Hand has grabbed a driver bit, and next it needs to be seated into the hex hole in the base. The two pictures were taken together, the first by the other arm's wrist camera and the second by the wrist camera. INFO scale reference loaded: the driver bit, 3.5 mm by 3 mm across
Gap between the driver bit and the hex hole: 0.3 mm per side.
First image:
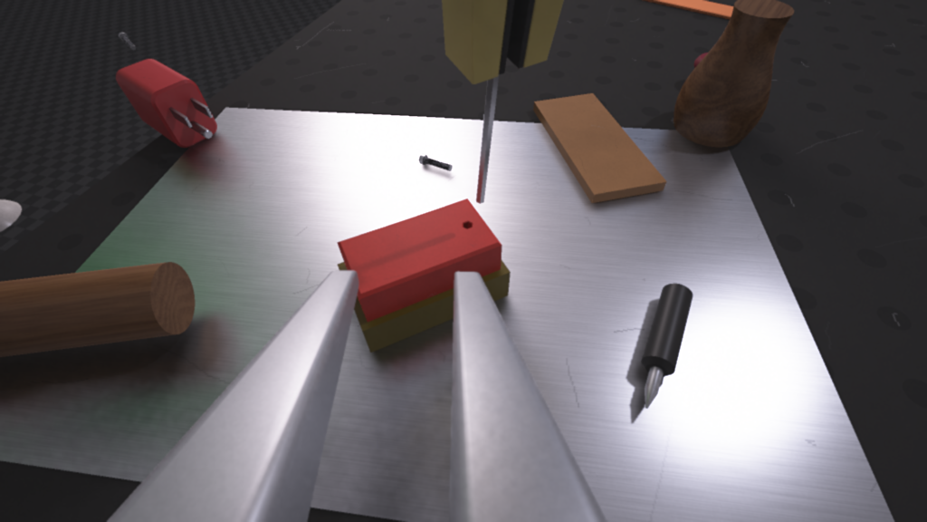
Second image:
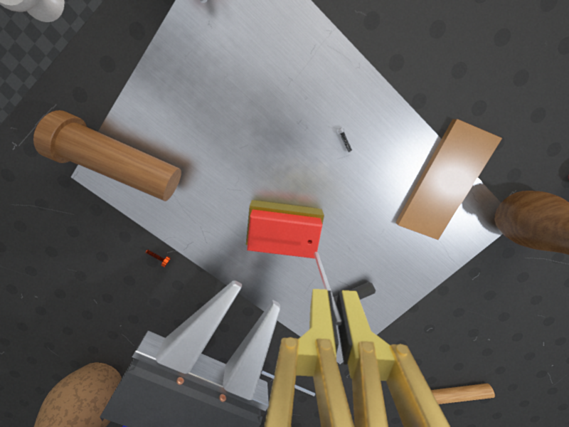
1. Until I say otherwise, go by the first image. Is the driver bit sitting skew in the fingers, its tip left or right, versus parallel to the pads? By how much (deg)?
Left, 5.0°
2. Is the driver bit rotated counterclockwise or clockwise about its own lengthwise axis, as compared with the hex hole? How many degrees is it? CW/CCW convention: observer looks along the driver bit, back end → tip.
Unclear from this view: probably between 27.0° clockwise and 10.0° counterclockwise. A closer look or another angle would help.
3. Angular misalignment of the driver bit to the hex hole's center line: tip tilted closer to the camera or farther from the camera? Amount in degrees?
Closer, 0.5°
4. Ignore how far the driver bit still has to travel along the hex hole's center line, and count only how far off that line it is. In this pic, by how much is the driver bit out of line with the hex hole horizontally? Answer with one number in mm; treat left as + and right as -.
-5 mm
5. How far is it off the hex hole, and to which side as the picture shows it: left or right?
5 mm to the right
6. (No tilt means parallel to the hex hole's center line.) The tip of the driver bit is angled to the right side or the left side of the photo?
It is angled to the left side.
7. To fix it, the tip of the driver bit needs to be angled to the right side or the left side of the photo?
It needs to be angled to the right side.
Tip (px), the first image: [479, 201]
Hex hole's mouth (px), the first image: [467, 224]
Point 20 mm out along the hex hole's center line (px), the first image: [466, 185]
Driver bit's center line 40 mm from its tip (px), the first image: [490, 99]
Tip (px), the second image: [315, 253]
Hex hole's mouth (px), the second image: [309, 242]
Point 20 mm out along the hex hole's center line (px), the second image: [312, 254]
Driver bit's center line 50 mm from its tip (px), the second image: [330, 297]
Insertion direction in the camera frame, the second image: [0.01, -0.34, 0.94]
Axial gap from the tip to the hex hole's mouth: 13 mm
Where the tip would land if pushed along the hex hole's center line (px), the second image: [314, 245]
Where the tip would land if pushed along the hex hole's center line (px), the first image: [479, 225]
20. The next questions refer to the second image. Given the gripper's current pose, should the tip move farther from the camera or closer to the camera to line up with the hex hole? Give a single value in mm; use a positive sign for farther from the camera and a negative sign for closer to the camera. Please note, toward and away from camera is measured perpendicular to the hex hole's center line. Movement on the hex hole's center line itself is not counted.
-4
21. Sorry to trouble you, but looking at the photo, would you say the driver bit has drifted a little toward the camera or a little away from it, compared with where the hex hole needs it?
away
